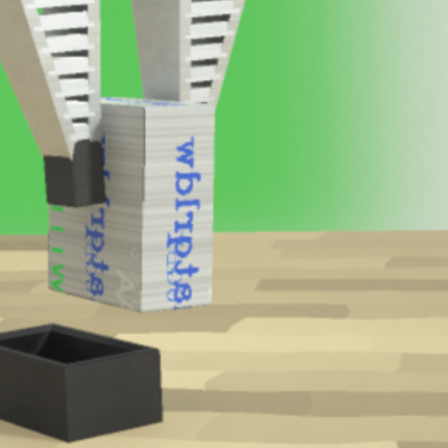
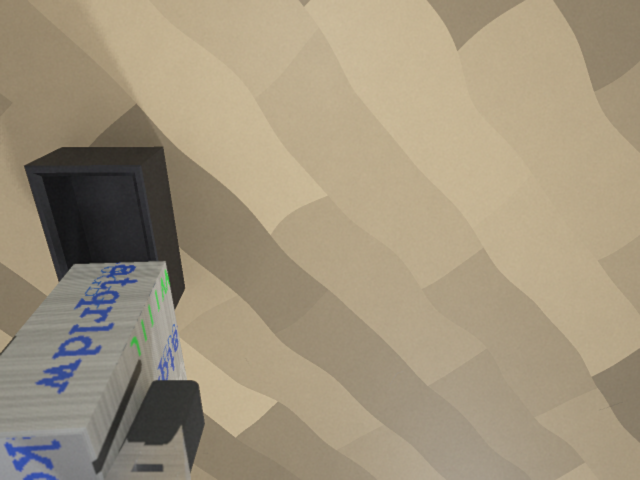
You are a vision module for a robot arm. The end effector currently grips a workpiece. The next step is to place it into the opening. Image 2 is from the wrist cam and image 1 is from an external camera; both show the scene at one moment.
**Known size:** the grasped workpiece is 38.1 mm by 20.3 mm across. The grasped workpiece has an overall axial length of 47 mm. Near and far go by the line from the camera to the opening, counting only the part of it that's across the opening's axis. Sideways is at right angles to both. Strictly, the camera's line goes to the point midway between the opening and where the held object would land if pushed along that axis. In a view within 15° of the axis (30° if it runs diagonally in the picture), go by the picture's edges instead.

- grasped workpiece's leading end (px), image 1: x=127, y=297
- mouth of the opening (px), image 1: x=58, y=343
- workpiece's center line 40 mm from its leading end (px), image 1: x=129, y=131
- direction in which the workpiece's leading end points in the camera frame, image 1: [0.00, 0.99, 0.10]
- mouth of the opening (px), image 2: x=102, y=251
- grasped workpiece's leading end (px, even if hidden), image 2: x=136, y=327
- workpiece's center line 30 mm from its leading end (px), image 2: x=89, y=428
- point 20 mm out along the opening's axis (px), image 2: x=63, y=293
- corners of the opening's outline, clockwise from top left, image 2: x=38, y=177, x=130, y=177, x=156, y=314, x=78, y=314
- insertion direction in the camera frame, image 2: [-0.02, -0.44, 0.90]
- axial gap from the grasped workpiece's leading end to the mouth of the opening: 11.8 mm
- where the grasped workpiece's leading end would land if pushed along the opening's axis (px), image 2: x=151, y=301
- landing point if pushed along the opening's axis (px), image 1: x=129, y=346
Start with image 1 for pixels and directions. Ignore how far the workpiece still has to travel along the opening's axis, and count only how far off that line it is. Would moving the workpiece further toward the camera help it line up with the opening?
No
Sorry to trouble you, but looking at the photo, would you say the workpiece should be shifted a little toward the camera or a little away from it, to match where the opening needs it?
away
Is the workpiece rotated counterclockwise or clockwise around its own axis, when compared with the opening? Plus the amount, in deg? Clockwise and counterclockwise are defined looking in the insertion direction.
0.0 deg
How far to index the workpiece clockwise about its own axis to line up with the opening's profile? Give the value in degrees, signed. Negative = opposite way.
0.0
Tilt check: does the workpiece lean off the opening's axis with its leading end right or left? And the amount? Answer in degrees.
left, 3.3 deg
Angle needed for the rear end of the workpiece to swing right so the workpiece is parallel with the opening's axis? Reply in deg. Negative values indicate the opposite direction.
-3.3
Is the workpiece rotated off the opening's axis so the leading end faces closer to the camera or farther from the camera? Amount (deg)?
closer, 0.5 deg
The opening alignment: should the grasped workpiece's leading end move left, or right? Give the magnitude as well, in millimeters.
left, 17.1 mm
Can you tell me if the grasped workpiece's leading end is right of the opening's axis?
yes
